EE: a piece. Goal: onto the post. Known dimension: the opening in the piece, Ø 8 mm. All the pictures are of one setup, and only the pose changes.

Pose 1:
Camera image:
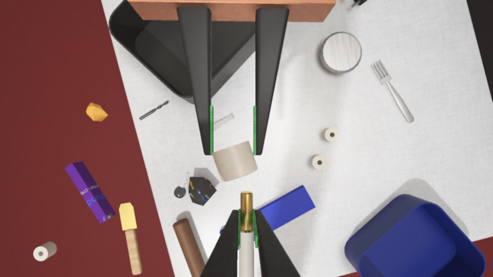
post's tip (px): (246, 191)
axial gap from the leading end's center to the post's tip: 10 mm

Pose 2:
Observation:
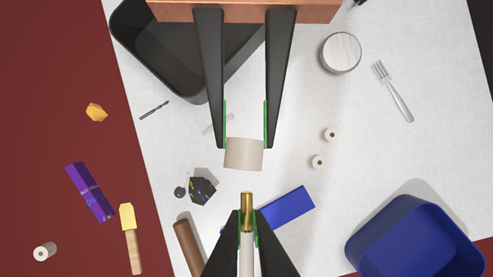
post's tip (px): (246, 191)
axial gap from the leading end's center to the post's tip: 13 mm

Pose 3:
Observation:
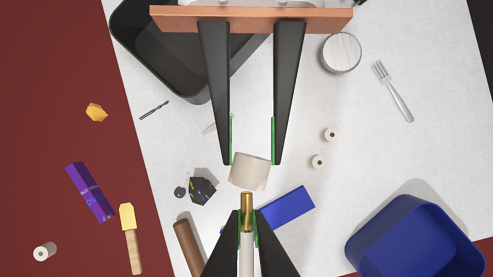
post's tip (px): (246, 191)
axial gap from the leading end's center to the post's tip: 3 mm

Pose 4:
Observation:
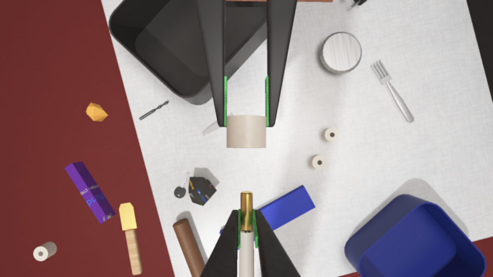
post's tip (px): (246, 191)
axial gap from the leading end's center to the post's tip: 26 mm

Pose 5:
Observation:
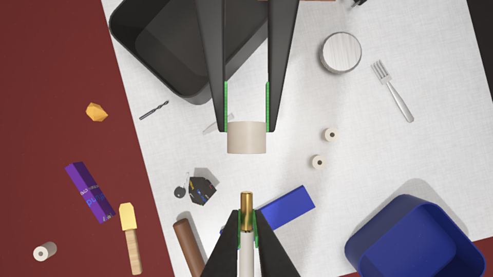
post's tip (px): (246, 191)
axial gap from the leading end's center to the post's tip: 23 mm

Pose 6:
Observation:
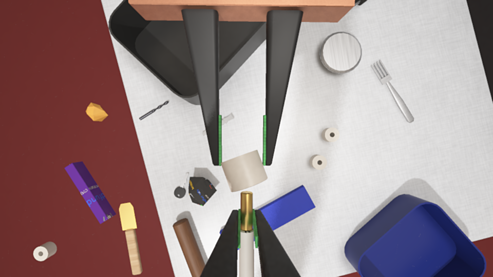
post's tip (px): (246, 191)
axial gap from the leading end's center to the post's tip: 4 mm

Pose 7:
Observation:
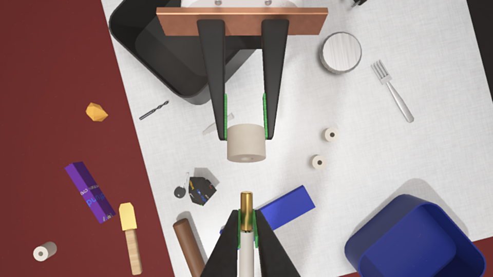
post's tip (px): (246, 191)
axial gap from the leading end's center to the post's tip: 20 mm

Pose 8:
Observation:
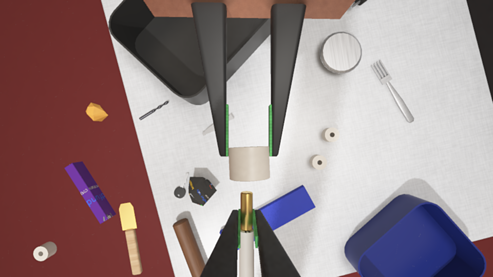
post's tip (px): (246, 191)
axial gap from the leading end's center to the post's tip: 9 mm
